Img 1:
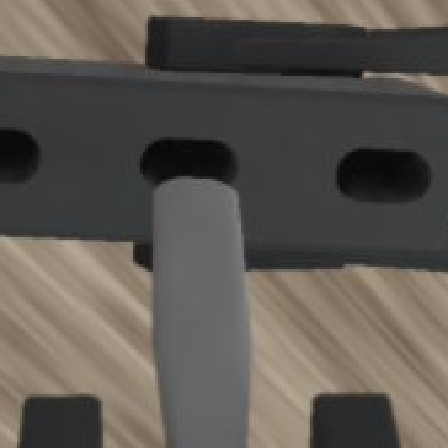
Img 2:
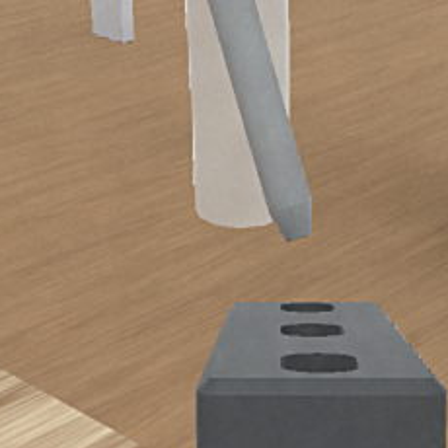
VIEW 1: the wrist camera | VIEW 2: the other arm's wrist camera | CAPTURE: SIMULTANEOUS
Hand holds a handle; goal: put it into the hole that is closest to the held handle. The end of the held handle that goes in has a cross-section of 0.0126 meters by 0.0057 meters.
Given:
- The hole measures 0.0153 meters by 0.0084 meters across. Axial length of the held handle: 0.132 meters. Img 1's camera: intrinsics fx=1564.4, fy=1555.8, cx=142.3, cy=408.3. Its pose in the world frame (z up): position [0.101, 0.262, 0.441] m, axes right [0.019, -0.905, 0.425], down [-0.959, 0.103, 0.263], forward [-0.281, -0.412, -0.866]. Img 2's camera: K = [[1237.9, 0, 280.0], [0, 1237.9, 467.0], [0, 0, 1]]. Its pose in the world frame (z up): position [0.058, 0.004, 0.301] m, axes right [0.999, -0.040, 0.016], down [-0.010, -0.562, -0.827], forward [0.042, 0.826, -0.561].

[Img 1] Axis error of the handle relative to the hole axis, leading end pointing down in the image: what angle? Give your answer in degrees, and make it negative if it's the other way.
-16
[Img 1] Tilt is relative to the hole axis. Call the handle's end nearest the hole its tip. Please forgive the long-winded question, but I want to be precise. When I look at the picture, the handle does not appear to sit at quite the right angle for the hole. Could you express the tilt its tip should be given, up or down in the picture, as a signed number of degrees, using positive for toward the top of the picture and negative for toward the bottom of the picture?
-16°
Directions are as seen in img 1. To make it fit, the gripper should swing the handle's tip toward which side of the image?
Left
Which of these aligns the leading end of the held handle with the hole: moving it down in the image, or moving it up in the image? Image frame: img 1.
Up
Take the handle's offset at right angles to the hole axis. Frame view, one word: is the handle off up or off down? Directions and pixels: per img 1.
down
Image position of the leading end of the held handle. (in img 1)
(195, 188)
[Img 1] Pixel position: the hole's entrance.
(189, 165)
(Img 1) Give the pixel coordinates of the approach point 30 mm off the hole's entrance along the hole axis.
(210, 194)
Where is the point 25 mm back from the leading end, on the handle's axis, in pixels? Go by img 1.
(198, 266)
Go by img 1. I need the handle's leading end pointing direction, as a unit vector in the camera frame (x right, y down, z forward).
[0.01, -0.54, 0.84]
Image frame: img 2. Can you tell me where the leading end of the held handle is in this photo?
(298, 238)
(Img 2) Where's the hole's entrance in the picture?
(312, 329)
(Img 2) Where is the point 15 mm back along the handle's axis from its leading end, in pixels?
(266, 125)
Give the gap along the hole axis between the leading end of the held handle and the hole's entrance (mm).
12.0
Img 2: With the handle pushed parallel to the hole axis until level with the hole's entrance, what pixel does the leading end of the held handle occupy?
(298, 329)
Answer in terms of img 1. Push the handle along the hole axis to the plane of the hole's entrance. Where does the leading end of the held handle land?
(187, 177)
